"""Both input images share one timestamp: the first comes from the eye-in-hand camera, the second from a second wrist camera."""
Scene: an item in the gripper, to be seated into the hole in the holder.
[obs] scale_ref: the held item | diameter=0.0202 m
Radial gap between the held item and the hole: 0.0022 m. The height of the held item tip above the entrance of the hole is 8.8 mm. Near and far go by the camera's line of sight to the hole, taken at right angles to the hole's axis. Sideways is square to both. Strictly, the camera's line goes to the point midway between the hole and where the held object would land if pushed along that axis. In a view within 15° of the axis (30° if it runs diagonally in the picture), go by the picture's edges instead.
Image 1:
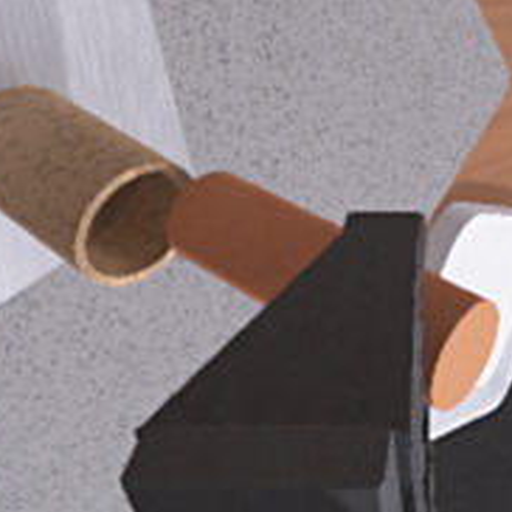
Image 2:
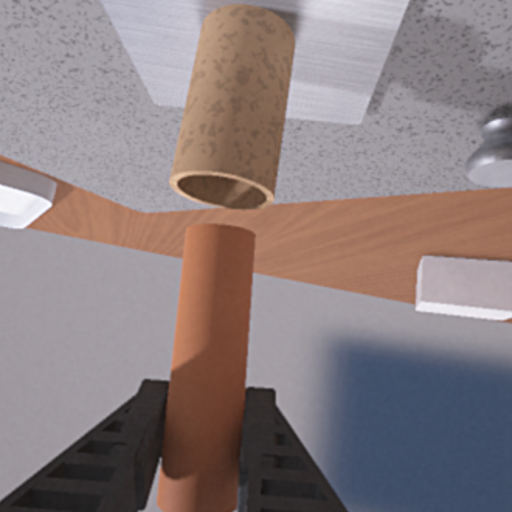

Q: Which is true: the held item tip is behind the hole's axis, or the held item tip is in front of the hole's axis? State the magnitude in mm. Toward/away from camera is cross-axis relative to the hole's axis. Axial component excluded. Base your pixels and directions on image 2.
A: 10.0 mm behind

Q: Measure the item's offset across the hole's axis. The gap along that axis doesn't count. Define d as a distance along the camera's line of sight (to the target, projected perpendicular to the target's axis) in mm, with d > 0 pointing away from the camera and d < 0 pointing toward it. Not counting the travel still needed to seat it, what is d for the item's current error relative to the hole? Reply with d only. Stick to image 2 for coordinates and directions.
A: 10.0

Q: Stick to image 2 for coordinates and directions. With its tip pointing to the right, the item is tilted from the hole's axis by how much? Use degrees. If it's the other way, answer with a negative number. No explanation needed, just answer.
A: -4

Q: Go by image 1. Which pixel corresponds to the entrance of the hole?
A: [141, 224]

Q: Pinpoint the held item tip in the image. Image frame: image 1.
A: [208, 214]

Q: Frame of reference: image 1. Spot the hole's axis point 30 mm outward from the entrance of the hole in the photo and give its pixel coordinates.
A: [237, 288]

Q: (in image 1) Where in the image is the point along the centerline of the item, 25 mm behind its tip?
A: [289, 258]

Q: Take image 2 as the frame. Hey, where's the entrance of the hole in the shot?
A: [221, 192]

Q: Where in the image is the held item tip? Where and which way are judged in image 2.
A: [221, 233]

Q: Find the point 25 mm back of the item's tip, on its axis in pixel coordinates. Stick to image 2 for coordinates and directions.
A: [213, 320]

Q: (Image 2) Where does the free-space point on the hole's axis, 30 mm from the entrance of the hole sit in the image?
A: [202, 303]

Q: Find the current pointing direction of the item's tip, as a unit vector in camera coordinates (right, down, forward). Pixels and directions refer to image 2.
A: [0.07, -0.97, 0.24]

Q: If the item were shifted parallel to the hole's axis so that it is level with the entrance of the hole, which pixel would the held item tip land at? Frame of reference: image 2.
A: [225, 204]

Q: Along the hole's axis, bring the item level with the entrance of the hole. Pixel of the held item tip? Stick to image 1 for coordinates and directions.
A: [182, 198]

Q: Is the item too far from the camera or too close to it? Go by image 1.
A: Too far from the camera, by 4.7 mm.

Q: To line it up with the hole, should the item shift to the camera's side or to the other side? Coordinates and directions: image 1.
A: the camera's side

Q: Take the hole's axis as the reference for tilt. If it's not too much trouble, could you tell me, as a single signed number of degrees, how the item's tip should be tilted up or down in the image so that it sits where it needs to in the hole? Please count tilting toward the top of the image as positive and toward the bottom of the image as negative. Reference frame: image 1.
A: +2°

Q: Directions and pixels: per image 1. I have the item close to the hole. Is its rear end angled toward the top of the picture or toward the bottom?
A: Top
